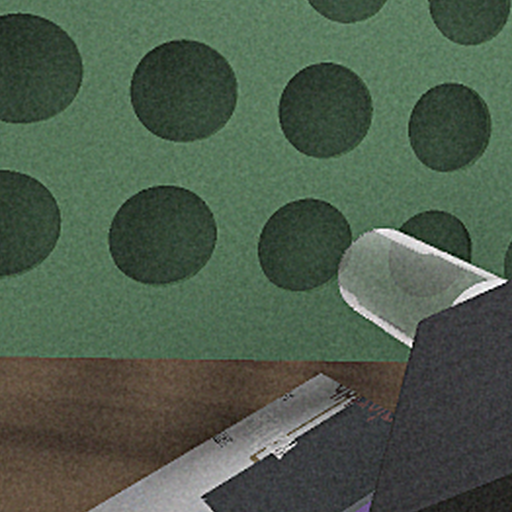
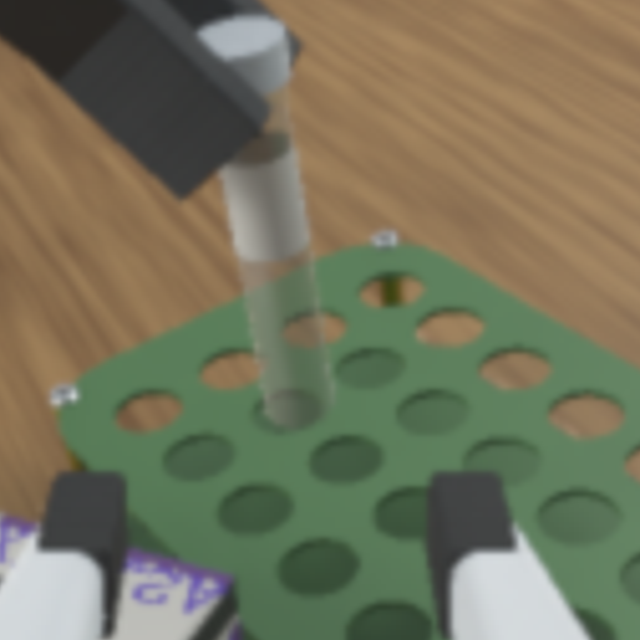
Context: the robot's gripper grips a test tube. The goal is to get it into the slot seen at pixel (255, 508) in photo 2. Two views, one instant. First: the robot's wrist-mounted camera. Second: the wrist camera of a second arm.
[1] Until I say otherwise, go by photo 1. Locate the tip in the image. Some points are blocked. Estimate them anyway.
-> (377,270)
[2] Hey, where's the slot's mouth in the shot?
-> (163,236)
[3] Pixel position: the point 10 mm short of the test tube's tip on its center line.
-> (413,290)
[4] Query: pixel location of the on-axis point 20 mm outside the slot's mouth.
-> (202,269)
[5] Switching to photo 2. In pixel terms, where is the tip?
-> (301,409)
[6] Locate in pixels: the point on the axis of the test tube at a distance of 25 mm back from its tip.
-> (274,257)
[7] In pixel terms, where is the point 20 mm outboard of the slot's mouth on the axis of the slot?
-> (234,408)
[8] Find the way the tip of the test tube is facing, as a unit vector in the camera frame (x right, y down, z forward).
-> [0.15, 0.81, 0.57]
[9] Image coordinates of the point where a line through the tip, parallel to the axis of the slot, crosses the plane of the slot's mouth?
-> (326,555)
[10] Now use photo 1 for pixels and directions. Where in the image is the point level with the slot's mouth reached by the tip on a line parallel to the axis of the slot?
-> (300,227)
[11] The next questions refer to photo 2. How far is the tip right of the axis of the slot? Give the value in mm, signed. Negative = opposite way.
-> 9.5
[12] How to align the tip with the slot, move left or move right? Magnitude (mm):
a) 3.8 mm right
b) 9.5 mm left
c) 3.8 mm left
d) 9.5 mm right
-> b
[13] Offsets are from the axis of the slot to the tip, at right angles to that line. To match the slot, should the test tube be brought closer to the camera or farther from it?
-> Farther
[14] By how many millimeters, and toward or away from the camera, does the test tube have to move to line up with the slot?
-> 13.8 mm away from the camera.
